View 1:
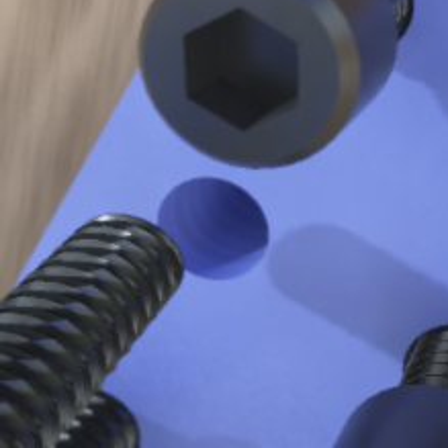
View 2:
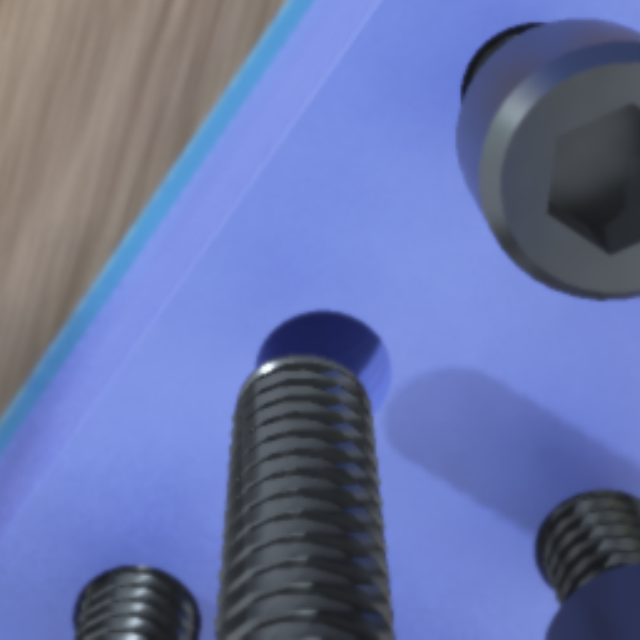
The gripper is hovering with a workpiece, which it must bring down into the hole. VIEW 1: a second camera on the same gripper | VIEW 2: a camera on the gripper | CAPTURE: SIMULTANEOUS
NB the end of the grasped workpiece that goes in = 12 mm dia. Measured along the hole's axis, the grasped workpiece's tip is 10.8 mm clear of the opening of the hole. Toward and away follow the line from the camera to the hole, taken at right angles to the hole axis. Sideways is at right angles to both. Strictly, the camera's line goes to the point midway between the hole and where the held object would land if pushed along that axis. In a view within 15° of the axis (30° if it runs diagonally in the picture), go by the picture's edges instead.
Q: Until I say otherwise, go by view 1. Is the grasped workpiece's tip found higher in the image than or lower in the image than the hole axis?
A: Higher

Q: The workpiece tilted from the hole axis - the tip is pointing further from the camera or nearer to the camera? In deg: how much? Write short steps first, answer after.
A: Tip at (131, 257)
10 mm back along its center line: (61, 332)
If it were straight, that would be at (58, 318)
The difference has a component of 9.9 px further from the camera
At about 9.44 px/mm, that's 9.9 / 9.44 = 1.0 mm
Its back end leans asin(1.0 / 10) = 6° that way, so its tip points nearer to the camera
So: 6° nearer

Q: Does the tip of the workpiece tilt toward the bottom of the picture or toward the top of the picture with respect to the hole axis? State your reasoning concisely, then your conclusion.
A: Tip at (131, 257)
10 mm back along its center line: (61, 332)
If it were straight, that would be at (58, 318)
The difference has a component of 12.3 px toward the bottom of the picture
At about 11.05 px/mm, that's 12.3 / 11.05 = 1.1 mm
Its back end leans asin(1.1 / 10) = 6° that way, so its tip points toward the top of the picture
So: Up
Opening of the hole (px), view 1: (213, 229)
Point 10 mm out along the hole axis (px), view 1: (159, 279)
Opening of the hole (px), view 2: (323, 373)
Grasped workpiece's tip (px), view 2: (302, 407)
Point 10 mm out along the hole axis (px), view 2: (327, 434)
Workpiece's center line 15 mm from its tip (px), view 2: (304, 554)
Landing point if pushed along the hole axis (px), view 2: (301, 344)
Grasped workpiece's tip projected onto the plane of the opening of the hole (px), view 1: (192, 205)
